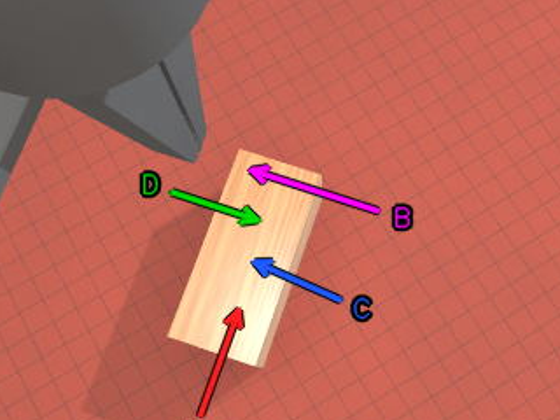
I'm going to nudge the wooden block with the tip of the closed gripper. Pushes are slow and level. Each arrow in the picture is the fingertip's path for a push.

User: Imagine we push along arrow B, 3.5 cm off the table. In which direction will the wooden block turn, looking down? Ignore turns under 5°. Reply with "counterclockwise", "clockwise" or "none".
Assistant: counterclockwise
